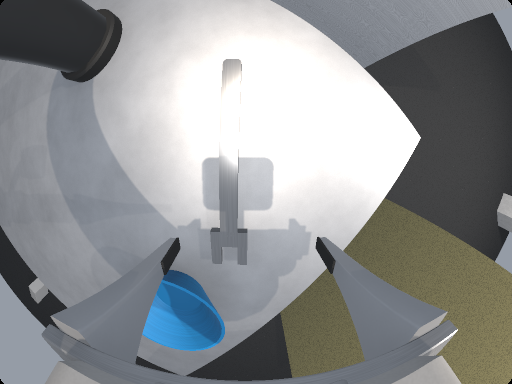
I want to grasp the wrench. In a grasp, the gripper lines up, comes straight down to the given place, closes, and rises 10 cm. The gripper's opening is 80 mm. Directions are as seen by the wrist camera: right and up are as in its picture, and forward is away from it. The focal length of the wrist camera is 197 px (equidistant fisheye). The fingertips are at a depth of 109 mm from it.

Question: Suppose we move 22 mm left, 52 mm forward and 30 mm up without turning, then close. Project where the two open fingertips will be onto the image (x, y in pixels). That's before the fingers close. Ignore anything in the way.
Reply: [178, 192] and [272, 192]

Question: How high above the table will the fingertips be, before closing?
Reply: 16 mm

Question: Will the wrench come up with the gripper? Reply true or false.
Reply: false
